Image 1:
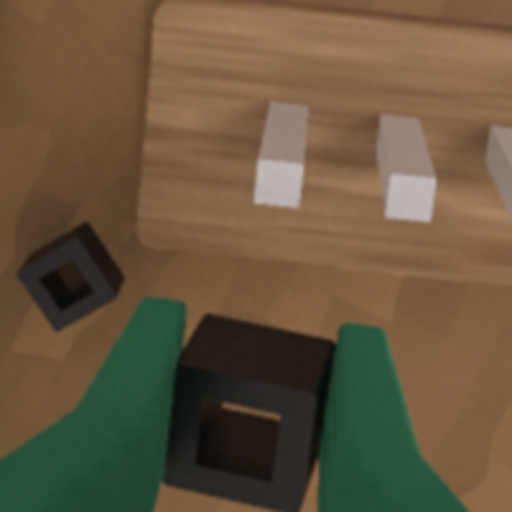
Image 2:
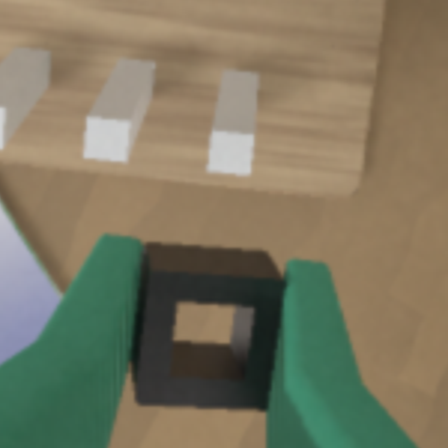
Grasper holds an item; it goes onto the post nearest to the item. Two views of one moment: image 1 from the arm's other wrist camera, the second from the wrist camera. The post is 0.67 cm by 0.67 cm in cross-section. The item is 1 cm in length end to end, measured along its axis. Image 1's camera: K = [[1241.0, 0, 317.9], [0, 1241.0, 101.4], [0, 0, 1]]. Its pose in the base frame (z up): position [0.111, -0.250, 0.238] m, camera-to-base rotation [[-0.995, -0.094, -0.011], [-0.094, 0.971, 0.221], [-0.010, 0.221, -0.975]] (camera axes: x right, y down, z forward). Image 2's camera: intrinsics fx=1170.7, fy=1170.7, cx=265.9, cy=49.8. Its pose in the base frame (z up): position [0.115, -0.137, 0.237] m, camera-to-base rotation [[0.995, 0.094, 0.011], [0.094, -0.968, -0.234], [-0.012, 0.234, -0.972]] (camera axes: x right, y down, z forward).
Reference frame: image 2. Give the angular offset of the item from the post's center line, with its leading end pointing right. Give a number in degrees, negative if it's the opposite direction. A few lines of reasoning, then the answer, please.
Leading end at (199, 307)
10 mm back along its center line: (211, 341)
If it were straight, that would be at (192, 353)
The difference has a component of 17.3 px right
At about 10.16 px/mm, that's 17.3 / 10.16 = 1.7 mm
Its rear end leans asin(1.7 / 10) = 10° that way, so its leading end points left
Final answer: -10
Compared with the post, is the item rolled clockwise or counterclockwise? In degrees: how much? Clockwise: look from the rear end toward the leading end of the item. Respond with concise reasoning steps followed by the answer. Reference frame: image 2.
Across its leading end, its midline runs from (135, 303) to (262, 311)
Matched to the post, that would run from (135, 305) to (262, 309)
So it's rolled about 2° clockwise
Final answer: 2° clockwise
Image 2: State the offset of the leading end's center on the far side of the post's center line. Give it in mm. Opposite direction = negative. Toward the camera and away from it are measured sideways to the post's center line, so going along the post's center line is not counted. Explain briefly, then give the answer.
Image 2: leading end at (199, 307), post at (230, 153)
Image 1: leading end at (262, 383), post at (278, 183)
Let g be the gap along the axis, d the offset away from image 2's camera, and s the offset to the right in image 2
s ≈ -1.3 mm
In image 2 it looks 16.7 mm out along the axis: 0.32 g + 0.95 d + 0.01 s = 16.7
In image 1 it looks 20.1 mm out along the axis: 0.29 g - 0.96 d + 0.01 s = 20.1
Solving: g = 60.3 mm, d = -2.7 mm
Final answer: -2.7
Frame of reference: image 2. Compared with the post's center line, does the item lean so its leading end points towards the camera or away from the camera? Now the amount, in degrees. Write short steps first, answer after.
Leading end at (199, 307)
10 mm back along its center line: (211, 341)
If it were straight, that would be at (192, 353)
The difference has a component of 12.3 px towards the camera
At about 9.26 px/mm, that's 12.3 / 9.26 = 1.3 mm
Its rear end leans asin(1.3 / 10) = 7° that way, so its leading end points away from the camera
Final answer: 7° away
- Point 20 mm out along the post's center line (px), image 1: (272, 226)
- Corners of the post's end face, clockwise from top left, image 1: (258, 159), (303, 164), (298, 207), (253, 203)
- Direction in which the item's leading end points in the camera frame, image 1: [0.20, -0.32, 0.93]
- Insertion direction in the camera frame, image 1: [0.01, -0.22, 0.98]
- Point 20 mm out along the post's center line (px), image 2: (225, 198)
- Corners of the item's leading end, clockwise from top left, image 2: (142, 240), (270, 249), (254, 372), (128, 365)
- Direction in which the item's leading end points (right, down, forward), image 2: [-0.18, -0.12, 0.98]
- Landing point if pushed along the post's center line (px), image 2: (225, 134)
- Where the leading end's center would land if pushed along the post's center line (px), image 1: (284, 203)
